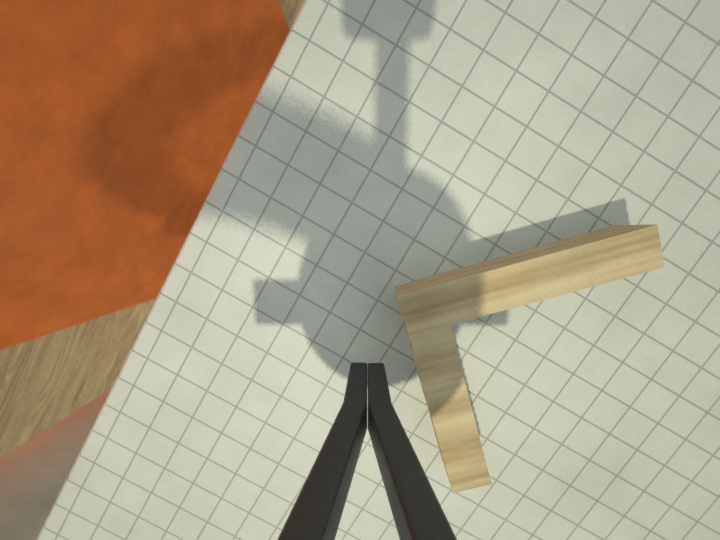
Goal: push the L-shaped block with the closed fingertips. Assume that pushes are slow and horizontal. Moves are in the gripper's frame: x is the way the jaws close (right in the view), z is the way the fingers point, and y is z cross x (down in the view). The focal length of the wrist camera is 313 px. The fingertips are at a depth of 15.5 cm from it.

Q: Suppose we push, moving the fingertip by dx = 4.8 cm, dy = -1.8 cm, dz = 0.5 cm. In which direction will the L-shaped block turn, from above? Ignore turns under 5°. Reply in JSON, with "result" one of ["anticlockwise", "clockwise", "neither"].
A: {"result": "neither"}
